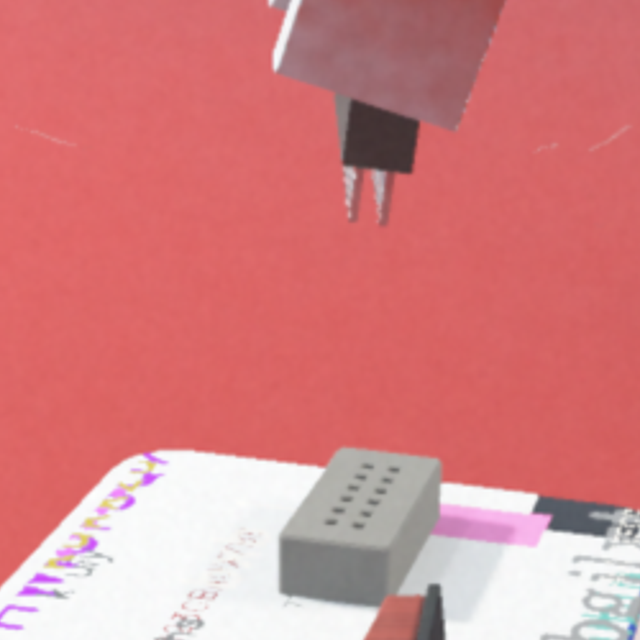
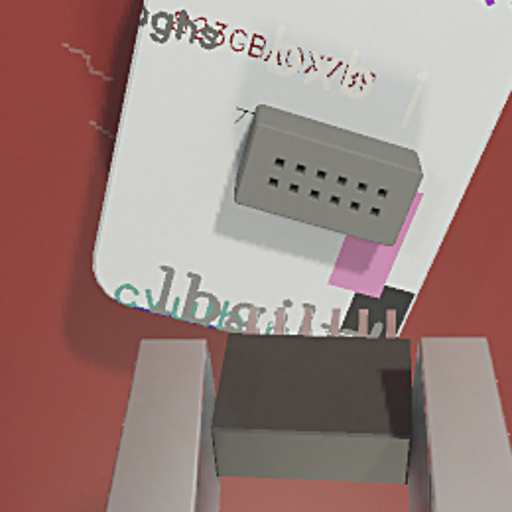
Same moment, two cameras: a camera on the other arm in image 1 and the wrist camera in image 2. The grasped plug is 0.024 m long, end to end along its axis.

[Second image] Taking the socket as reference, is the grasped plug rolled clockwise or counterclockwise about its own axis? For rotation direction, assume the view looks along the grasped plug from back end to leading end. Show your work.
Across its leading end, its midline runs from [251, 319] to [394, 324]
Matched to the socket, that would run from [253, 301] to [389, 341]
So it's rolled about 18° counterclockwise
Final answer: Counterclockwise
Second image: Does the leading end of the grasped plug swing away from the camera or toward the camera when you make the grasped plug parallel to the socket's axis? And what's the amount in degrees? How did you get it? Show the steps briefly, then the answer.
If it were straight, the grasped plug would be seen about 33° from end-on
It's seen about 39° from end-on
Its back end leans 39 - 33 = 6° away from the camera, so its leading end points toward the camera
Final answer: Away, 6°
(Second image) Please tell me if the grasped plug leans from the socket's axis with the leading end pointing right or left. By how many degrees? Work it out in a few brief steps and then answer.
Leading end at [322, 322]
20 mm back along its center line: [312, 432]
If it were straight, that would be at [327, 419]
The difference has a component of 15.8 px left
At about 8.79 px/mm, that's 15.8 / 8.79 = 1.8 mm
Its back end leans asin(1.8 / 20) = 5° that way, so its leading end points right
Final answer: Right, 5°
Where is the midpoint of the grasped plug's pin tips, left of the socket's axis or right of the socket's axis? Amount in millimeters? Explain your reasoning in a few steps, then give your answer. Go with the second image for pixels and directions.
Leading end at [322, 322], socket at [327, 188]
Gap along the axis ≈ 40.5 mm
Pushed straight in, it lands at [315, 184]
Its miss has a component of 12.6 px left
Scale that way ≈ 6.19 px/mm
Offset = 12.6 / 6.19 = 2.0 mm
Final answer: Left, 2.0 mm
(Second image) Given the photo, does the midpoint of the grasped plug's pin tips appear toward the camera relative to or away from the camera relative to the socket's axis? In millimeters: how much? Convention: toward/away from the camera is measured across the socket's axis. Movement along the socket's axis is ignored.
Toward, 0.8 mm
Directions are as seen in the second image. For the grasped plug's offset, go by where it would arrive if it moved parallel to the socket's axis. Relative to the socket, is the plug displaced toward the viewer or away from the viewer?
Toward the viewer
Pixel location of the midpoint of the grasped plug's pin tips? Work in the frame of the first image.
[363, 194]
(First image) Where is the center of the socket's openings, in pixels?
[363, 494]
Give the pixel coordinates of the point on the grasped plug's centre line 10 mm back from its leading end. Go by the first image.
[374, 114]
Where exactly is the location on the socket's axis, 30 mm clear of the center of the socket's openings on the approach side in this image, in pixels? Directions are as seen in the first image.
[367, 271]
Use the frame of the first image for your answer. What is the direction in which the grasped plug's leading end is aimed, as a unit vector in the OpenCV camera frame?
[-0.20, 0.87, 0.45]
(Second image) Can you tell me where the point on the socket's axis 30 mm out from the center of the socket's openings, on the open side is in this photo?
[335, 284]
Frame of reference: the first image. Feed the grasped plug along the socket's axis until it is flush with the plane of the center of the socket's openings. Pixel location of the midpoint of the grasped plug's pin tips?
[358, 501]
